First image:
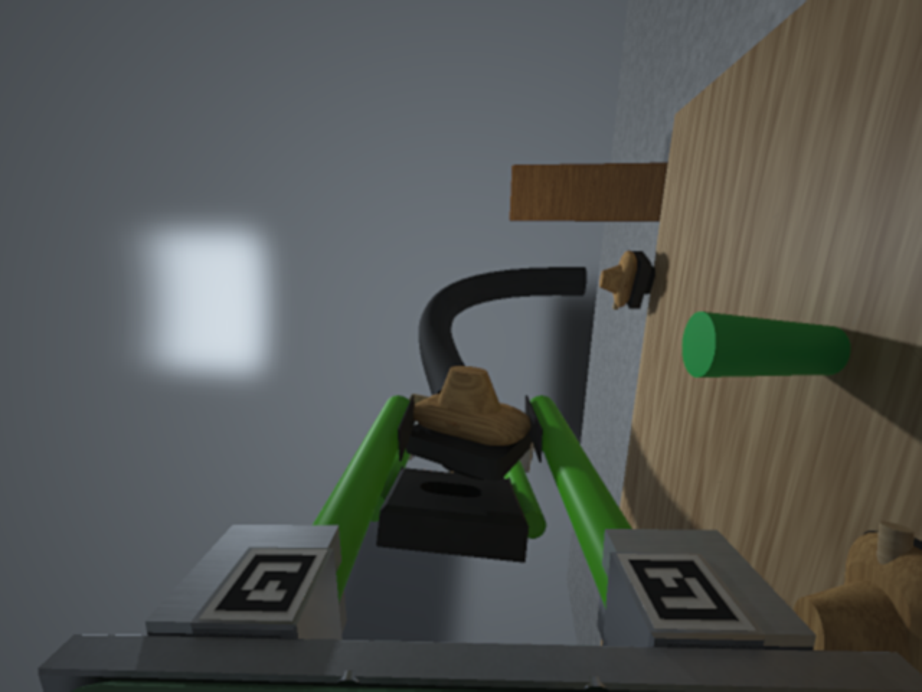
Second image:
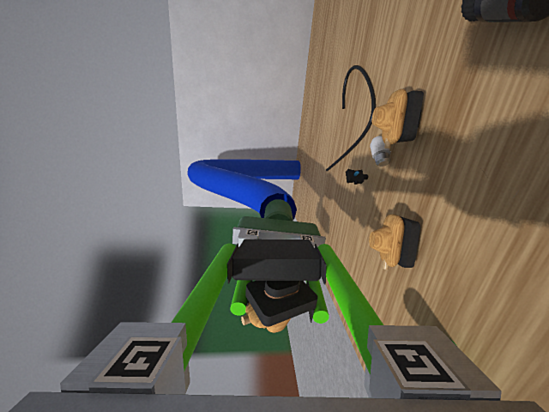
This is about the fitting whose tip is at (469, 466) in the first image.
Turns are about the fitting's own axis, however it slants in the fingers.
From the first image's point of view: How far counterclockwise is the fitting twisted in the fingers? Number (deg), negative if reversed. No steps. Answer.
-30
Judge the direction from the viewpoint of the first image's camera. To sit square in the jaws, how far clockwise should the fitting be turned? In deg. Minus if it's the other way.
-30
